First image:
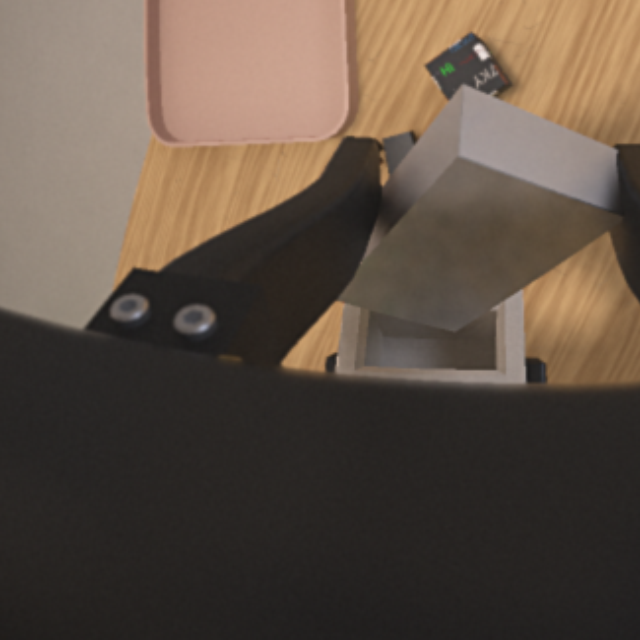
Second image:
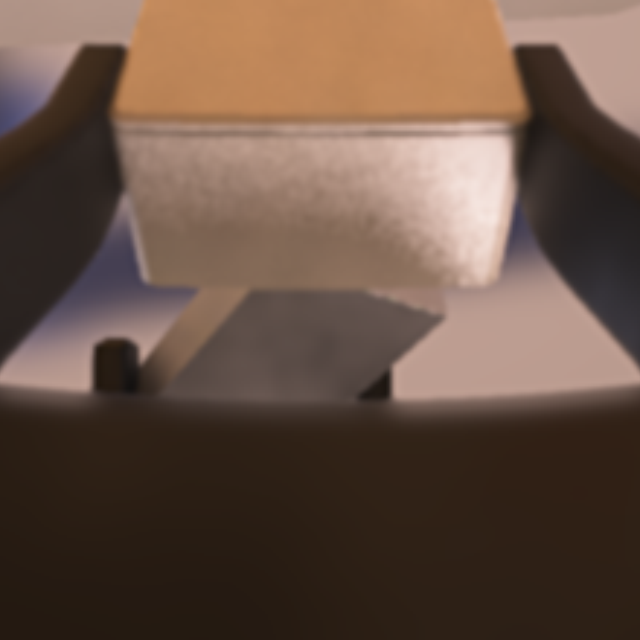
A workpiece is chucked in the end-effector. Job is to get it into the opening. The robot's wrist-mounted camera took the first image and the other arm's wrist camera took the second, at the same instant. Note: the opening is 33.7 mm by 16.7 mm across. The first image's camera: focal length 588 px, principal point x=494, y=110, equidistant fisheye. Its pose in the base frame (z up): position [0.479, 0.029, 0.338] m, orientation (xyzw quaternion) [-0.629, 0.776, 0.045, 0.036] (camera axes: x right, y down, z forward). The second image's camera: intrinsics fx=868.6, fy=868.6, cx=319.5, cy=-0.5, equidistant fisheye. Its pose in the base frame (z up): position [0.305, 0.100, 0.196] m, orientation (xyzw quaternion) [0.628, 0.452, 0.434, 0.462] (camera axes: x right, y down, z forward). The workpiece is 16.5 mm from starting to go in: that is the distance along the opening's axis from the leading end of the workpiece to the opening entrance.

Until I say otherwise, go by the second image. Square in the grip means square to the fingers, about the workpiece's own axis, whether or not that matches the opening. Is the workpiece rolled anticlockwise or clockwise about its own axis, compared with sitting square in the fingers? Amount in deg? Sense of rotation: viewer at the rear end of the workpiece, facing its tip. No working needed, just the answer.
0°
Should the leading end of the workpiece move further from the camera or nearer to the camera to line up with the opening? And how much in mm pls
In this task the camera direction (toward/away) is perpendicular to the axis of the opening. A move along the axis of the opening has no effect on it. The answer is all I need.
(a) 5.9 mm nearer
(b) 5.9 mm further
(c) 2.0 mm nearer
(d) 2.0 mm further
a
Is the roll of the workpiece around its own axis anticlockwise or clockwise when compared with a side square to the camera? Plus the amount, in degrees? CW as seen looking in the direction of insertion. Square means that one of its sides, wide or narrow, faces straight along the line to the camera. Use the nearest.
34° clockwise
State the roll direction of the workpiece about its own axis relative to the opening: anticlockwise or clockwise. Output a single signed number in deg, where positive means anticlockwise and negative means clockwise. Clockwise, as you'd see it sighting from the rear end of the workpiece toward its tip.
-1
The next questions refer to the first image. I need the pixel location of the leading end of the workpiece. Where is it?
x=396, y=288
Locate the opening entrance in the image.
x=430, y=335
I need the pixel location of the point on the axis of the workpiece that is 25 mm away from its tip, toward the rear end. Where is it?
x=445, y=246
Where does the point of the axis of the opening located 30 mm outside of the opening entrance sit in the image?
x=419, y=287
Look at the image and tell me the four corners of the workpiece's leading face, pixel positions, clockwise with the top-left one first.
x=338, y=242, x=457, y=278, x=454, y=332, x=328, y=298
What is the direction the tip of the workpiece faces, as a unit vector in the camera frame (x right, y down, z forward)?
[-0.51, 0.58, 0.64]
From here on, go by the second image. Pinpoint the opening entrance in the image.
x=319, y=209
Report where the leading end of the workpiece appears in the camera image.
x=363, y=255
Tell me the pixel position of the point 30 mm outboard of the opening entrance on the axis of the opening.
x=319, y=332
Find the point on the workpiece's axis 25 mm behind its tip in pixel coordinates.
x=288, y=334
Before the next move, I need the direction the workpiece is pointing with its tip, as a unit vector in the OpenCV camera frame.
[0.50, -0.73, -0.46]
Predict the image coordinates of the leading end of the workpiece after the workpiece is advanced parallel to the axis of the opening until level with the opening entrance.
x=367, y=181
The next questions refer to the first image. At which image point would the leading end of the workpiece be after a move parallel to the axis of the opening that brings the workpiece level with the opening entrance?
x=405, y=314
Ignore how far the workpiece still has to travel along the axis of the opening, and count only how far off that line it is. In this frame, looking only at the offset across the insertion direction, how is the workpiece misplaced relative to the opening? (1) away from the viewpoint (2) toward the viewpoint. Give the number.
1
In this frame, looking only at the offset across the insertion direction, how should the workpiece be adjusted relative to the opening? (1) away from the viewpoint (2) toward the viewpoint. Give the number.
2
